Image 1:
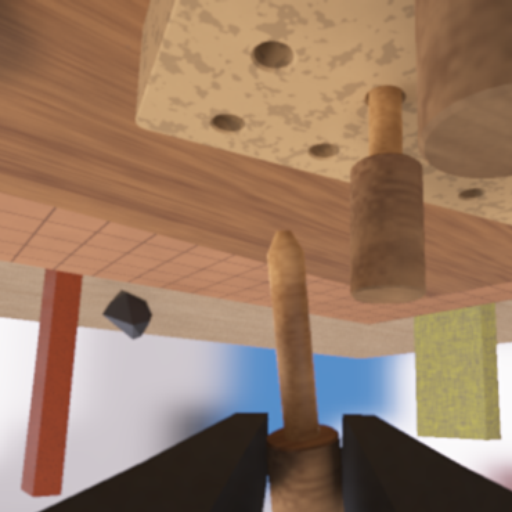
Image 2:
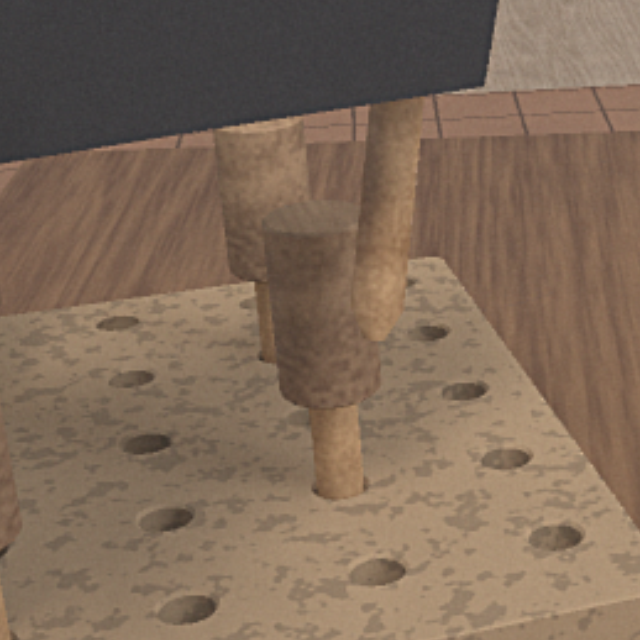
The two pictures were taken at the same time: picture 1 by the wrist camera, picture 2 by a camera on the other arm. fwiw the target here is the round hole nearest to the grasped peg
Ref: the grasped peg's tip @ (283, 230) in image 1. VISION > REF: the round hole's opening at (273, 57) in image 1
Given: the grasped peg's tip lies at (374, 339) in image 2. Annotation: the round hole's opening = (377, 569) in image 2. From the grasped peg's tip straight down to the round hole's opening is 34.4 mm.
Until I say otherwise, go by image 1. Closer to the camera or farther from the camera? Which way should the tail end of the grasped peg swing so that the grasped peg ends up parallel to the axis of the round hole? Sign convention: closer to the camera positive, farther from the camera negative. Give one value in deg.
17
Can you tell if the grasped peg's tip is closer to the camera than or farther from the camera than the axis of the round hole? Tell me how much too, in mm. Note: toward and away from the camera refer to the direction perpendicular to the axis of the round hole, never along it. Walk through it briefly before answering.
Image 1: tip at (283, 230), round hole at (273, 57)
Image 2: tip at (374, 339), round hole at (377, 569)
Let g be the gap along the axis, d the offset away from image 1's camera, and s the offset to the right in image 1
s ≈ 2.9 mm
In image 1 it looks 30.0 mm out along the axis: 0.79 g + 0.61 d - 0.01 s = 30.0
In image 2 it looks 2.3 mm across the axis (right is positive): 0.83 d - 0.55 s = 2.3
Solving: g = 34.4 mm, d = 4.7 mm
Answer: 4.7 mm farther
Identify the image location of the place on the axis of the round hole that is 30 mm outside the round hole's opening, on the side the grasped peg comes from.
(269, 199)
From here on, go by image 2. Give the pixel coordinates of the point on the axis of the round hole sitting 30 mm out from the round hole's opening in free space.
(360, 383)
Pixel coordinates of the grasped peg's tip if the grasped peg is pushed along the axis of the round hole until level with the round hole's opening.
(391, 550)
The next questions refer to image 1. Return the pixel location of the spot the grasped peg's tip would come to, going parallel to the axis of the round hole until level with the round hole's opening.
(287, 74)
